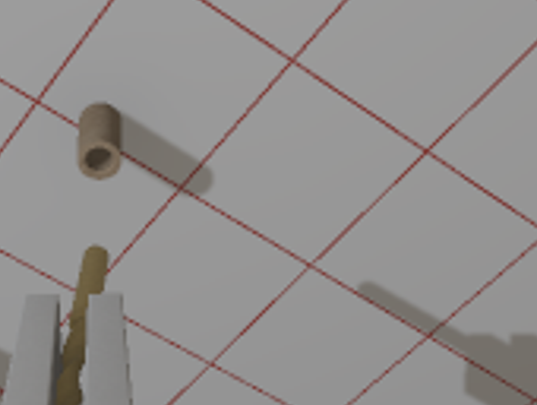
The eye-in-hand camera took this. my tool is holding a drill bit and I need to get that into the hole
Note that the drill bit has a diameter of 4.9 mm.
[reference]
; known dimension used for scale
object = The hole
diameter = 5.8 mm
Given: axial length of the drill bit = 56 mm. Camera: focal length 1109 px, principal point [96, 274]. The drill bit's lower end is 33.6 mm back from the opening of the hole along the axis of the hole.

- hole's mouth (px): [99, 160]
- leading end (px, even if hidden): [96, 255]
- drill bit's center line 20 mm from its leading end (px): [85, 310]
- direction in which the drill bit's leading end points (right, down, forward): [0.10, -0.49, 0.87]
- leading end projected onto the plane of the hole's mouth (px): [99, 161]
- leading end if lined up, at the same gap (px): [96, 255]
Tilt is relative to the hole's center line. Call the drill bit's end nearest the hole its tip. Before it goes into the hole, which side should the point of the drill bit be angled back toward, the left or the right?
It should be angled back toward the left.
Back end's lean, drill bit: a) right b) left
b
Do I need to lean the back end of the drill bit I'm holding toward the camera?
No.
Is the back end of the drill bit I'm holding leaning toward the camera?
Yes.
